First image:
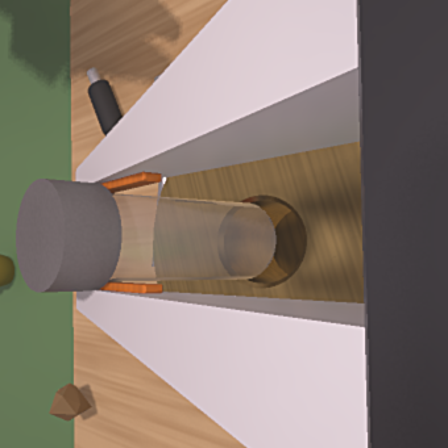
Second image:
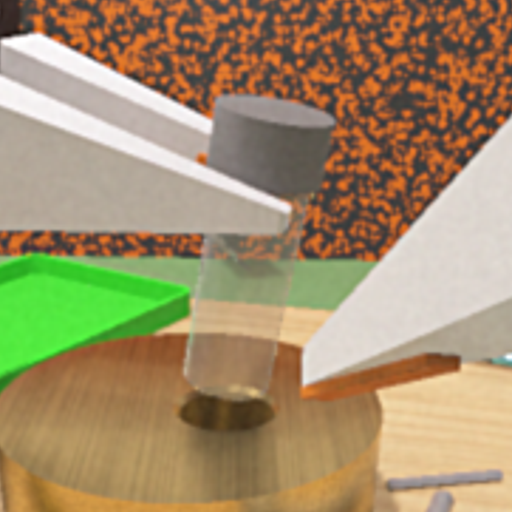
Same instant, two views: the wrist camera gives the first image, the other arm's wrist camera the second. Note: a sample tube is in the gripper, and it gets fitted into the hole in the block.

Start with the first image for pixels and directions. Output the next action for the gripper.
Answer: Swing the sample tube's rear end 10° toward the camera, pivoting on its tip. Then guide it straight in.
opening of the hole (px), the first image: [258, 241]
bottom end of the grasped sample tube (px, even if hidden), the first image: [244, 241]
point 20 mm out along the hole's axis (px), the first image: [215, 240]
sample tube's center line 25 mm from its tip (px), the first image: [173, 239]
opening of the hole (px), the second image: [226, 407]
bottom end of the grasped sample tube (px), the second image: [225, 381]
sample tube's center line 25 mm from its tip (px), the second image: [243, 285]
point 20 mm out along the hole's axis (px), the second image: [226, 331]
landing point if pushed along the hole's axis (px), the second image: [225, 407]
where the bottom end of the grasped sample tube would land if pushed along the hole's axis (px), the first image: [259, 241]
